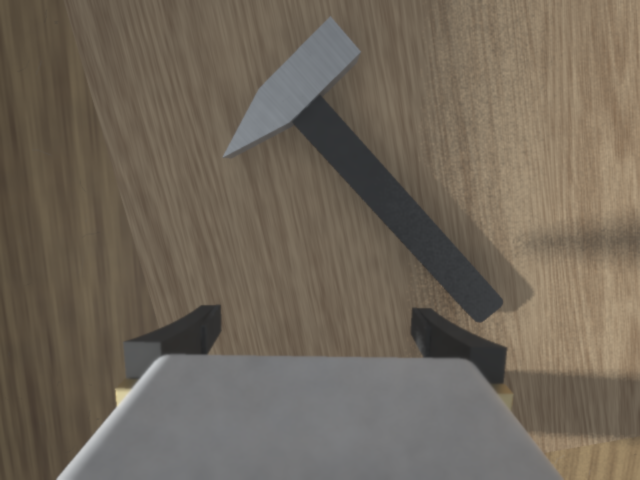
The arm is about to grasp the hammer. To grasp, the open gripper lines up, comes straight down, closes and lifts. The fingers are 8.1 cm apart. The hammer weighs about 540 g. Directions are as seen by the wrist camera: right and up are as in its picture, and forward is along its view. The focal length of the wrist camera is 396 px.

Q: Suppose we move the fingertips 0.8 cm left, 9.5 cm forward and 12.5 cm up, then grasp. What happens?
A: It's held firmly, and lifts cleanly.

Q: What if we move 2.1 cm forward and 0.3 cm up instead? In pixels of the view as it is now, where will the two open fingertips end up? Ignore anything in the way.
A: [232, 302] and [400, 305]

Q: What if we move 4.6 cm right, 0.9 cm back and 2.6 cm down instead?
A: [329, 386] and [528, 388]

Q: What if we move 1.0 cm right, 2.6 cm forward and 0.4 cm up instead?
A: [255, 299] and [419, 302]

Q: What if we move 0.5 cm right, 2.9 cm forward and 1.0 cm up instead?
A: [247, 287] and [408, 289]

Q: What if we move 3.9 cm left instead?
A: [130, 317] and [320, 320]

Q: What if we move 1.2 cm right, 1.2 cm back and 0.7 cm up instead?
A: [243, 307] and [447, 310]

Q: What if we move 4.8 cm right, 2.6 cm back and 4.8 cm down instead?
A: [335, 465] and [559, 468]

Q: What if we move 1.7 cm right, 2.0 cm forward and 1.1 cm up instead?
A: [267, 287] and [437, 290]
